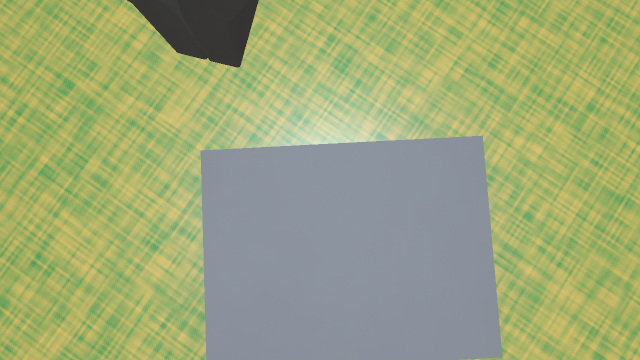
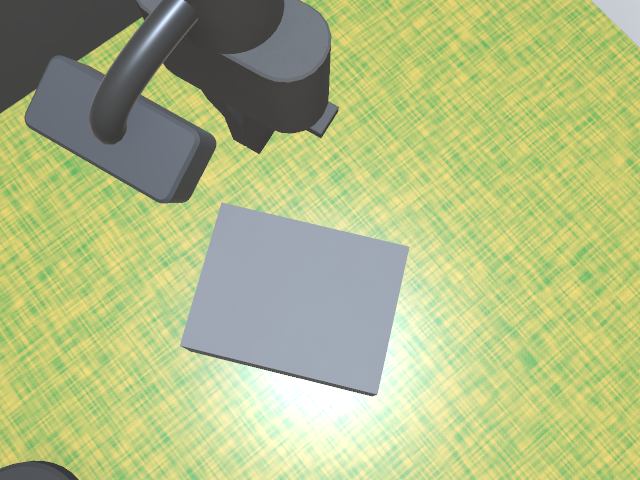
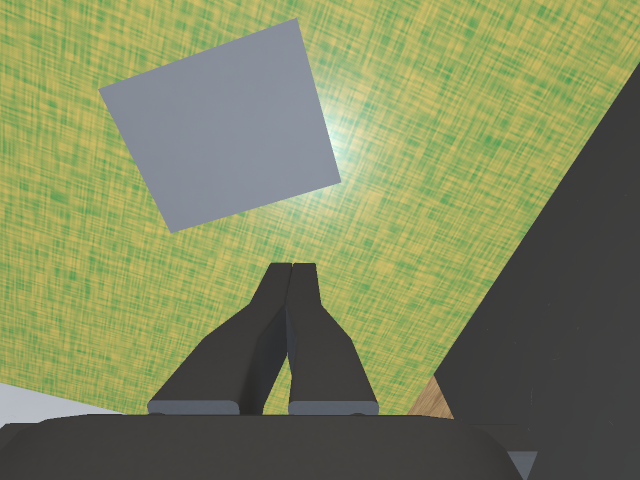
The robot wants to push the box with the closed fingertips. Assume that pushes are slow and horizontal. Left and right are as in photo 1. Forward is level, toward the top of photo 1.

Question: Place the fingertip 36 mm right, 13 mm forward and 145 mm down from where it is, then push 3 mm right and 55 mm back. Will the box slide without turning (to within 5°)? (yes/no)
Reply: yes
